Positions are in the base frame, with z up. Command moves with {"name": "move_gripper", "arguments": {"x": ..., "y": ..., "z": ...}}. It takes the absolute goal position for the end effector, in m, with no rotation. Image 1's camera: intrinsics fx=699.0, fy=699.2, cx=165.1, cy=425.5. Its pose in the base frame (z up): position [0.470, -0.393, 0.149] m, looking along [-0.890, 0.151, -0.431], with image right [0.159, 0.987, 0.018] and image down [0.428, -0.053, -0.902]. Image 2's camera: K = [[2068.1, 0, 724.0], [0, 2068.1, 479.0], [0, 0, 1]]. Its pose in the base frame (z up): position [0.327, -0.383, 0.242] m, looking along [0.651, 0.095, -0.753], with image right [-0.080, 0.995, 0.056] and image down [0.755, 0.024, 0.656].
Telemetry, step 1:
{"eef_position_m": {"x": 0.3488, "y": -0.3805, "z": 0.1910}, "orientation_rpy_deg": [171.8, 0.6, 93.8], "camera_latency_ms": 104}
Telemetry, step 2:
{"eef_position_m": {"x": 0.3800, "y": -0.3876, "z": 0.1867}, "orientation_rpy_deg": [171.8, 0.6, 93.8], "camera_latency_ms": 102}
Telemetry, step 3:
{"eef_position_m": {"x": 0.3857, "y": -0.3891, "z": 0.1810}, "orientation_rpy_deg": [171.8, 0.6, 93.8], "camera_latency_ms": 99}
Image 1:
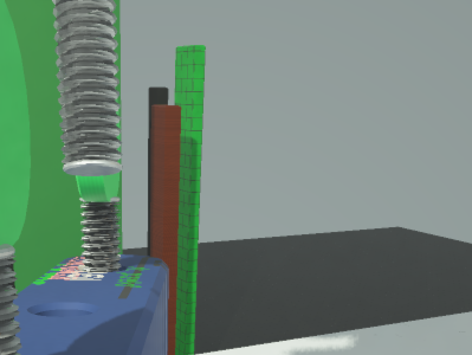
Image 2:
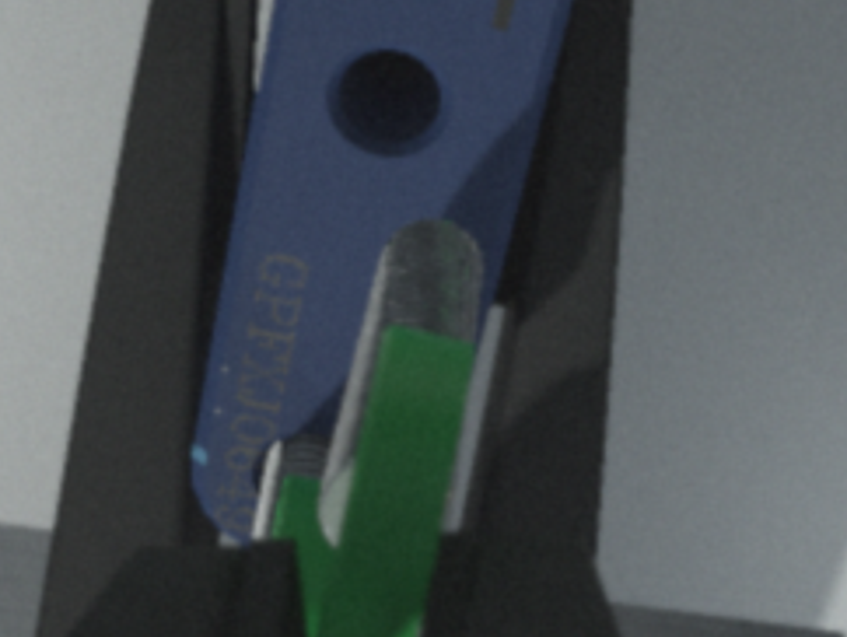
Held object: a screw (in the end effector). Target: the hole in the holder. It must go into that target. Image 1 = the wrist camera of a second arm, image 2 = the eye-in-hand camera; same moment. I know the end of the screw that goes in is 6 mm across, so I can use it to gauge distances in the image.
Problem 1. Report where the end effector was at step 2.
{"x": 0.3800, "y": -0.3876, "z": 0.1867}

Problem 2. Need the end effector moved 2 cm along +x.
{"name": "move_gripper", "arguments": {"x": 0.4057, "y": -0.3891, "z": 0.1810}}
